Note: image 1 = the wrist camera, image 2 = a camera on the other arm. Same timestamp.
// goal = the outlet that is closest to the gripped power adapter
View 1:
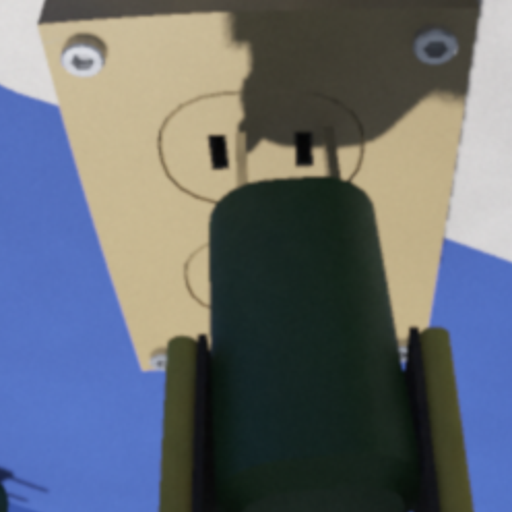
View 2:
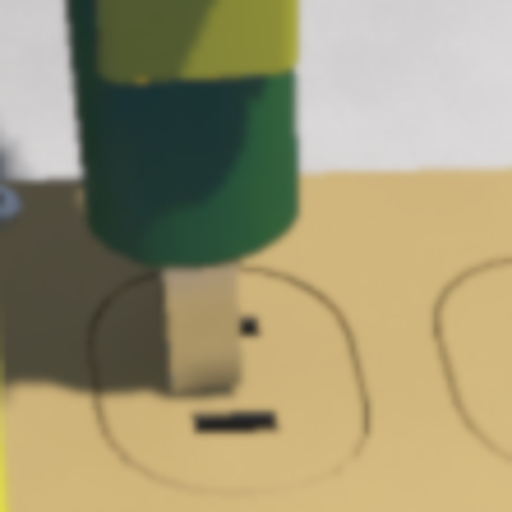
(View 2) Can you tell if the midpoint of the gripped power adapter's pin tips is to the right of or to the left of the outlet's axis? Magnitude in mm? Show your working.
Tip at (199, 341), outlet at (226, 373)
Gap along the axis ≈ 0.8 mm
Pushed straight in, it lands at (199, 347)
Its miss has a component of 28.9 px left
Scale that way ≈ 10.93 px/mm
Offset = 28.9 / 10.93 = 2.6 mm
=> Left, 2.6 mm
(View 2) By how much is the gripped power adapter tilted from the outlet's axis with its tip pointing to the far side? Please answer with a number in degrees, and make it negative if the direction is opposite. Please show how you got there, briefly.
If it were straight, the gripped power adapter would be seen about 48° from end-on
It's seen about 51° from end-on
Its back end leans 51 - 48 = 3° to the far side, so its tip points to the near side
=> -3
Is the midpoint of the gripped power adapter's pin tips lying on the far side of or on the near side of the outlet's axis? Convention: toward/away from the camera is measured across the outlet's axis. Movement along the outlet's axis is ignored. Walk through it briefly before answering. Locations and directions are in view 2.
View 2: tip at (199, 341), outlet at (226, 373)
View 1: tip at (284, 144), outlet at (261, 150)
Let g be the gap along the axis, d the offset away from view 2's camera, and s the offset to the right in view 2
s ≈ -2.6 mm
In view 2 it looks 2.7 mm out along the axis: 0.74 g + 0.67 d + 0.01 s = 2.7
In view 1 it looks 3.4 mm across the axis (right is positive): 1.0 d - 0.1 s = 3.4
Solving: g = 0.8 mm, d = 3.1 mm
=> Far side
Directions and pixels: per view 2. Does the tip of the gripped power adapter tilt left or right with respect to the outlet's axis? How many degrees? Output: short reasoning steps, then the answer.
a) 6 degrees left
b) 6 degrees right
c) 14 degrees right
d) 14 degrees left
Tip at (199, 341)
20 mm back along its center line: (187, 163)
If it were straight, that would be at (210, 169)
The difference has a component of 23.5 px left
At about 11.44 px/mm, that's 23.5 / 11.44 = 2.1 mm
Its back end leans asin(2.1 / 20) = 6° that way, so its tip points right
=> b
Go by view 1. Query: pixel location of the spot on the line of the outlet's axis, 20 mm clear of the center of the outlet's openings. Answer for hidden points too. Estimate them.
(260, 259)
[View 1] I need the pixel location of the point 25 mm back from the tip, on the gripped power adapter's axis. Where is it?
(296, 272)
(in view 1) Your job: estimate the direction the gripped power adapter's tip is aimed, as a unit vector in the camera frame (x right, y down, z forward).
[-0.14, -0.78, 0.61]
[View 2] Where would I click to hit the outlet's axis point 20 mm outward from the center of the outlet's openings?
(239, 201)
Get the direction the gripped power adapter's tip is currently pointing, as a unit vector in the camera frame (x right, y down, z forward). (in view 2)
[0.09, 0.85, 0.52]
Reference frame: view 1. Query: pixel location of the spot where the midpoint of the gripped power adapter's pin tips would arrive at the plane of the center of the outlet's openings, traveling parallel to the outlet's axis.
(284, 140)
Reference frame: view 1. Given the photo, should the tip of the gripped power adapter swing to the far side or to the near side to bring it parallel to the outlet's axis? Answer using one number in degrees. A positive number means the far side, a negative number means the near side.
-6
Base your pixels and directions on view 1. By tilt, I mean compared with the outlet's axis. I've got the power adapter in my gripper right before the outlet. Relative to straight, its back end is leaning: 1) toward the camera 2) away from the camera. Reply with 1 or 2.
1
